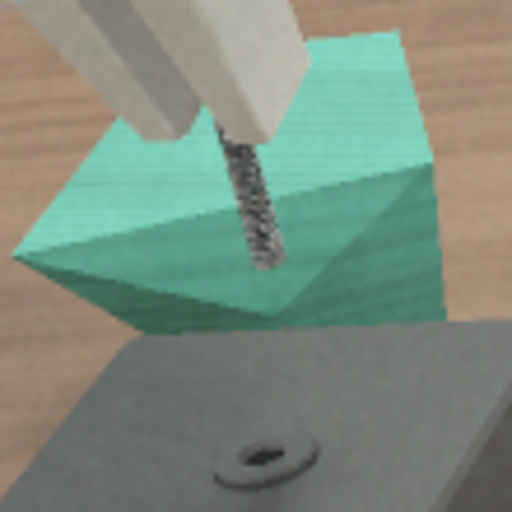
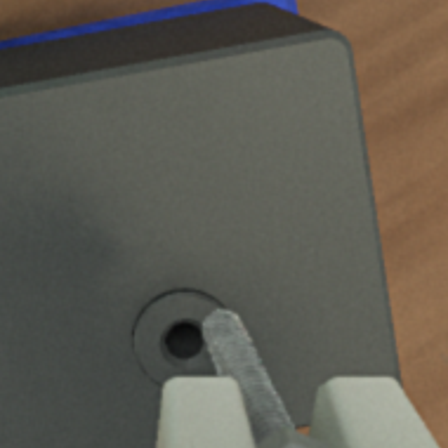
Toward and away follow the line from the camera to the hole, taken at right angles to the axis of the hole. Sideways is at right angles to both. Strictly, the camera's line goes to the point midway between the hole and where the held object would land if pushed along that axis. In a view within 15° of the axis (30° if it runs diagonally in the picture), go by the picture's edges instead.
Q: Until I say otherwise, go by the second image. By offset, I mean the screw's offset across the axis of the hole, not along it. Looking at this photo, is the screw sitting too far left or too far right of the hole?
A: It's sitting too far right.
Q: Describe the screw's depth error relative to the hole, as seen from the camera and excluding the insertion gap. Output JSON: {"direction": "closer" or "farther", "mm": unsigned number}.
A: {"direction": "closer", "mm": 9.3}
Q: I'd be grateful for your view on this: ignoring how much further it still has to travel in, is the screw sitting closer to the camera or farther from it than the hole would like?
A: closer
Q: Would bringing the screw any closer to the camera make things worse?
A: Yes
